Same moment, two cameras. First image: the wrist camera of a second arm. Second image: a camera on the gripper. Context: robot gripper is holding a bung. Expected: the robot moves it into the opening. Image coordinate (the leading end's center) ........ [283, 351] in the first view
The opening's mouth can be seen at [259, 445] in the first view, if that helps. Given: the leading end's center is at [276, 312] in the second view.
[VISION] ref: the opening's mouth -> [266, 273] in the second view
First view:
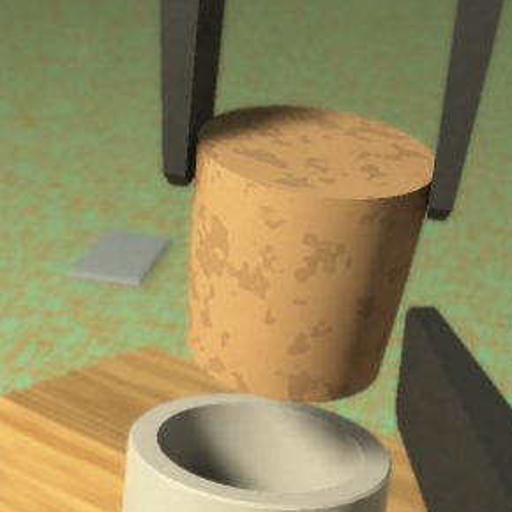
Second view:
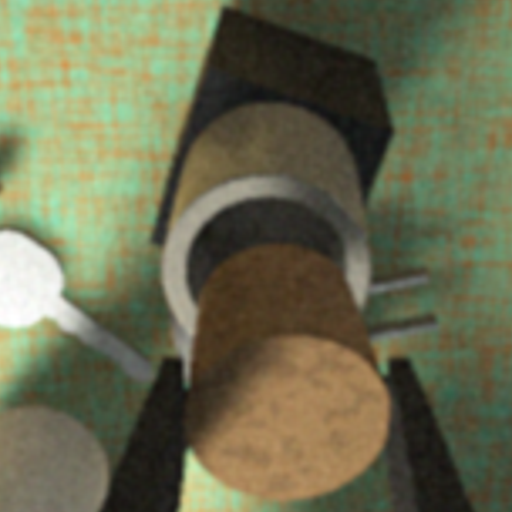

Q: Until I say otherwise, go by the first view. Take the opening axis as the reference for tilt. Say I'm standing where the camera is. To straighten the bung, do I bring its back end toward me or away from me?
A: Away

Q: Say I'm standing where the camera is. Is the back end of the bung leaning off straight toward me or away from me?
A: Toward

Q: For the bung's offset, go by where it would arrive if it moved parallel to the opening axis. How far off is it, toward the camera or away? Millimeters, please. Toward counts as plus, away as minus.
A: +0.9 mm

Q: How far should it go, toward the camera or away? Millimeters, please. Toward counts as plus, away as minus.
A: -0.9 mm

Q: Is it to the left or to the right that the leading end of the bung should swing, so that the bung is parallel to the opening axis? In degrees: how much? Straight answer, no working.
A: right, 2°

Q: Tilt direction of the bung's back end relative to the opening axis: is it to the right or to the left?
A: right
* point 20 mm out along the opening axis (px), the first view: [276, 295]
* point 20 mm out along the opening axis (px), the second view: [264, 328]
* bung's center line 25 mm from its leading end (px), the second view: [286, 414]
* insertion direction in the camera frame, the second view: [-0.01, -0.45, 0.89]
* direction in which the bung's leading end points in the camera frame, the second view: [-0.07, -0.56, 0.82]
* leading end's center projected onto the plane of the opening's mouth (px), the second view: [277, 277]
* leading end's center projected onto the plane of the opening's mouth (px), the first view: [271, 449]

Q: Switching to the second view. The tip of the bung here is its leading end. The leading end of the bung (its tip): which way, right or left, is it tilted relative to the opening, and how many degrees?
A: Left, 4°

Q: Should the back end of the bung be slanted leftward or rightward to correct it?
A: It should be slanted leftward.

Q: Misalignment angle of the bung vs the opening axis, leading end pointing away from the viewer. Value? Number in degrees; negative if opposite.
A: -8

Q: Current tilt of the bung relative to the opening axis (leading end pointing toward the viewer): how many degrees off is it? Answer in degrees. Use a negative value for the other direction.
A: 8
